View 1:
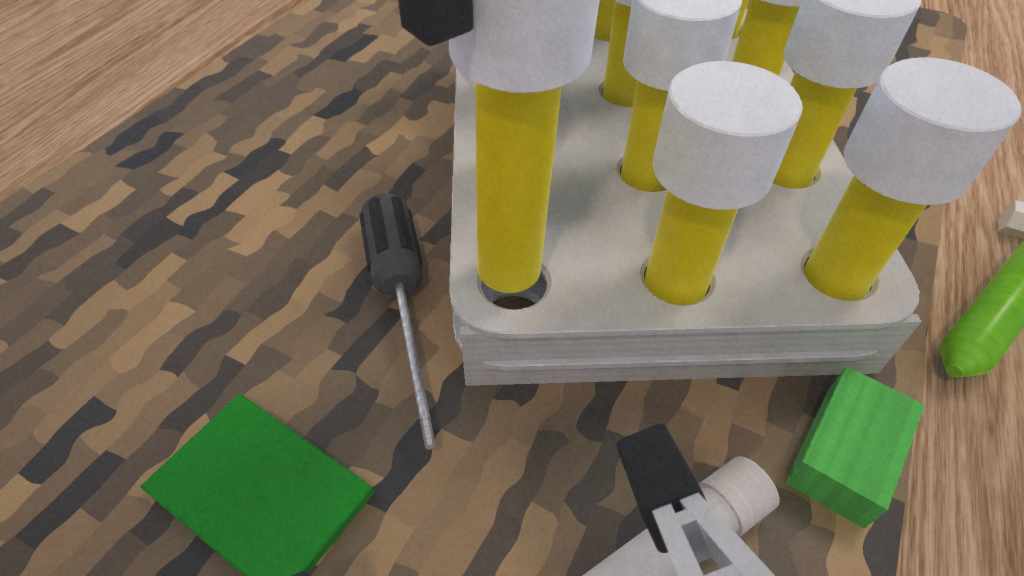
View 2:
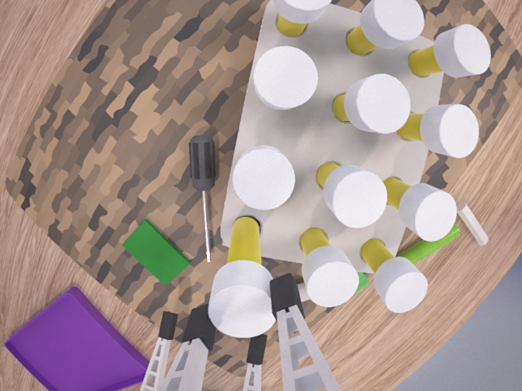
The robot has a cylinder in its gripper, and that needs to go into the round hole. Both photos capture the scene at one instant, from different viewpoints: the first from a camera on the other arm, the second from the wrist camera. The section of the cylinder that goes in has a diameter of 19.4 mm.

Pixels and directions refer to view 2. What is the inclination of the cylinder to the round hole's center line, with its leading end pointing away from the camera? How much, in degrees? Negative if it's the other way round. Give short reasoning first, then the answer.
Leading end at (245, 229)
50 mm back along its center line: (244, 263)
If it were straight, that would be at (242, 260)
The difference has a component of 2.9 px farther from the camera
At about 1.55 px/mm, that's 2.9 / 1.55 = 1.9 mm
Its rear end leans asin(1.9 / 50) = 2° that way, so its leading end points closer to the camera
Answer: -2
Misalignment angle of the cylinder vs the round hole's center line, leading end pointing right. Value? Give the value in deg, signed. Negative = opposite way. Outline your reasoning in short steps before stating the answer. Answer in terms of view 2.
Leading end at (245, 229)
50 mm back along its center line: (244, 263)
If it were straight, that would be at (242, 260)
The difference has a component of 2.2 px right
At about 1.76 px/mm, that's 2.2 / 1.76 = 1.2 mm
Its rear end leans asin(1.2 / 50) = 1° that way, so its leading end points left
Answer: -1
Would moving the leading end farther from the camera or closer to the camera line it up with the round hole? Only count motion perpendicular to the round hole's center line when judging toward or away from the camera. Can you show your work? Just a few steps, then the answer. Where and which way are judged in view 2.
View 2: leading end at (245, 229), round hole at (247, 229)
View 1: leading end at (508, 269), round hole at (514, 280)
Let g be the gap along the axis, d the offset away from view 2's camera, and s the offset to the right in view 2
s ≈ -1.4 mm
In view 2 it looks -0.1 mm out along the axis: 0.36 g + 0.93 d + 0.01 s = -0.1
In view 1 it looks 3.3 mm out along the axis: 0.65 g - 0.75 d + 0.12 s = 3.3
Solving: g = 3.6 mm, d = -1.5 mm
Answer: Farther
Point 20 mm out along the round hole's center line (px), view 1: (514, 234)
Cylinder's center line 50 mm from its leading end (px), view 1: (515, 138)
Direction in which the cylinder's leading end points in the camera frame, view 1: [-0.03, 0.61, 0.79]
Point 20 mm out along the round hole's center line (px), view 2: (246, 239)
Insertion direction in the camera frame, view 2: [-0.01, -0.25, 0.97]
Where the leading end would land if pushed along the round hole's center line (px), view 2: (245, 227)
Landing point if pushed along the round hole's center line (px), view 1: (508, 277)
